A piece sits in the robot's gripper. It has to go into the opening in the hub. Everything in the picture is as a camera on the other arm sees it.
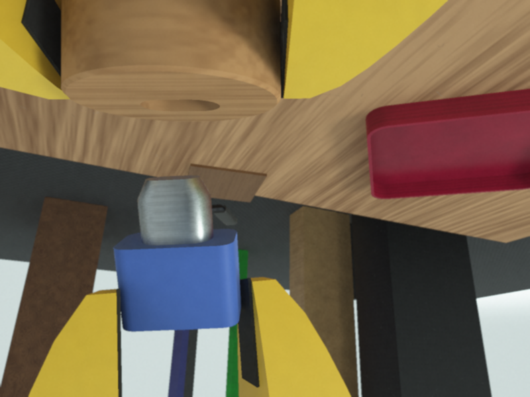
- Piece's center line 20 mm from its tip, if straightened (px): (172, 254)
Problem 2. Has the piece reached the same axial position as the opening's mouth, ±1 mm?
No
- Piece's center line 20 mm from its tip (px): (179, 251)
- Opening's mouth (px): (180, 105)
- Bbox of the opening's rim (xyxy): [140, 99, 219, 111]
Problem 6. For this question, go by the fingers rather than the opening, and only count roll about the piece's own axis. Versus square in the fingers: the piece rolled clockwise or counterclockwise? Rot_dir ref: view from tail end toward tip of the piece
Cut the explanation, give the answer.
Counterclockwise
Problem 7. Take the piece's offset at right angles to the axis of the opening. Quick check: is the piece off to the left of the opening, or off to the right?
It's off to the left.
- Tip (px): (172, 177)
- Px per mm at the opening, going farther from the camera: 0.9
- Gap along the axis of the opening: 19 mm
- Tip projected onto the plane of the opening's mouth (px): (173, 105)
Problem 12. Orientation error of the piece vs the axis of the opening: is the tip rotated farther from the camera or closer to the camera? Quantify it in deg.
10° closer
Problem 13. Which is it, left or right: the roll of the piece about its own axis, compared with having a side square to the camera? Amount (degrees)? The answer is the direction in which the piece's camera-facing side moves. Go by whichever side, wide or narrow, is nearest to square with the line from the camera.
13° left
